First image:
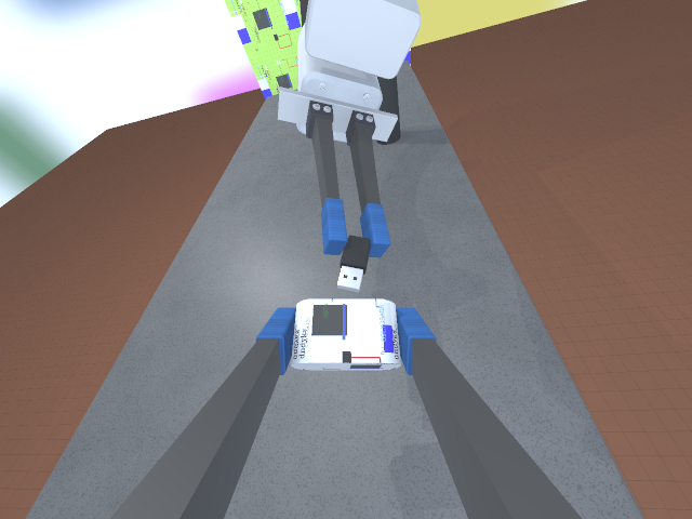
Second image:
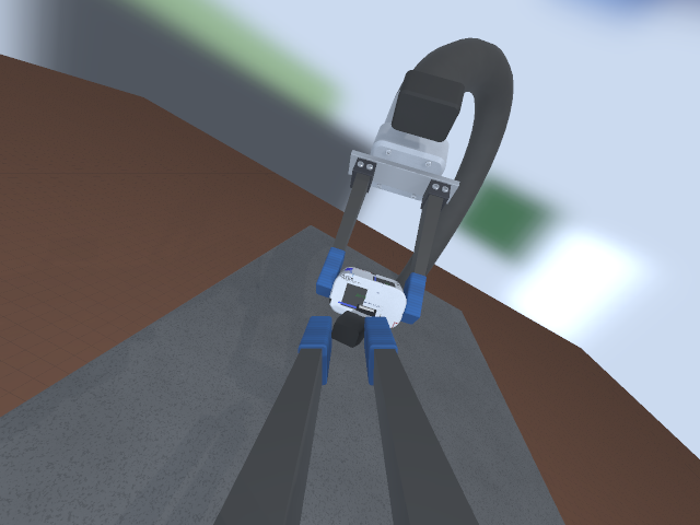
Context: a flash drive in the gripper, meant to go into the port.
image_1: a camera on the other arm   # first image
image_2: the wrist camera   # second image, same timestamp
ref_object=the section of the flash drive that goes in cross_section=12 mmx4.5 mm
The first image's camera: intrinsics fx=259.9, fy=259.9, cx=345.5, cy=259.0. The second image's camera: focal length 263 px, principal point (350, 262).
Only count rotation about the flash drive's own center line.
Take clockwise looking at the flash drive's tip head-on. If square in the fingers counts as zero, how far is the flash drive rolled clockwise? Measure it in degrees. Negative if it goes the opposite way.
-18

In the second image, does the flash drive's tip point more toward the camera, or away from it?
away

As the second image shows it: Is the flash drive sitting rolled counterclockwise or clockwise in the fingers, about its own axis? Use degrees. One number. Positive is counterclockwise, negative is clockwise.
-18
